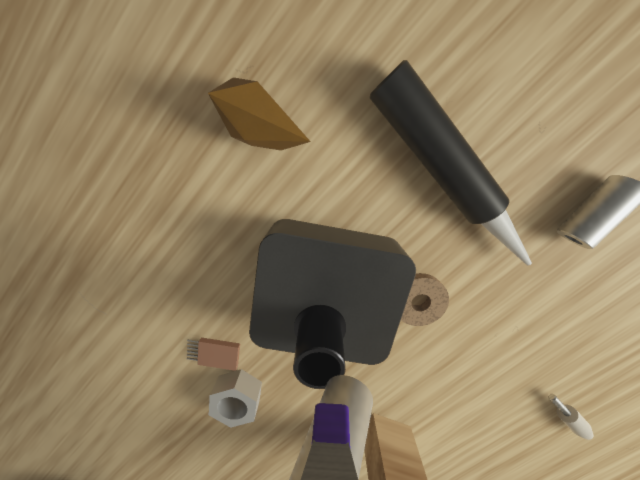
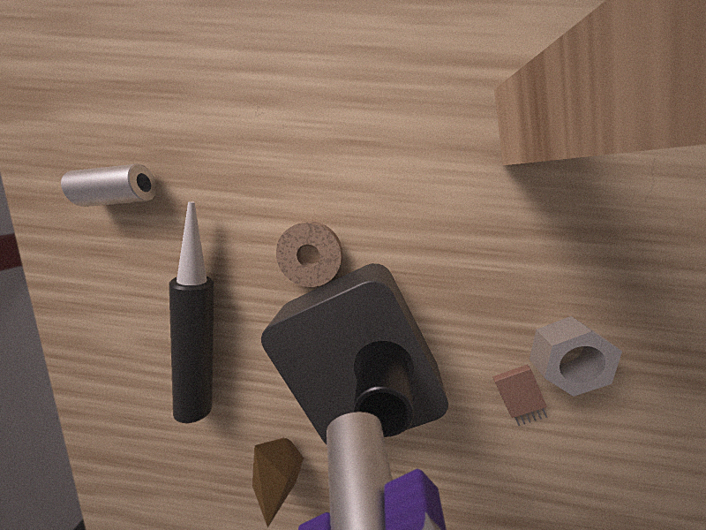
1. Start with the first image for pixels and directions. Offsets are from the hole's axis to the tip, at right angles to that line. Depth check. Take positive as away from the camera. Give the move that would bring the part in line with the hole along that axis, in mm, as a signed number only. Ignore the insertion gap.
+2
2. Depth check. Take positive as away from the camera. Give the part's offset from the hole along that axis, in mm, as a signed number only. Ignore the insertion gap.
-2
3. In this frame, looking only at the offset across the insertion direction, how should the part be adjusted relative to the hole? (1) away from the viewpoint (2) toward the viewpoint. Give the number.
1
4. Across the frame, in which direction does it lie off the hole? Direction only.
right
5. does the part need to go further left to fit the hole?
yes
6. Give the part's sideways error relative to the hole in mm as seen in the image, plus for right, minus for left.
+9 mm
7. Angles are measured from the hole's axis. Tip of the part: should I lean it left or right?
Left.
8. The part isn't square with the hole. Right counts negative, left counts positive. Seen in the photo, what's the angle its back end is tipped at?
19°
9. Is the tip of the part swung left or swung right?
It's swung right.
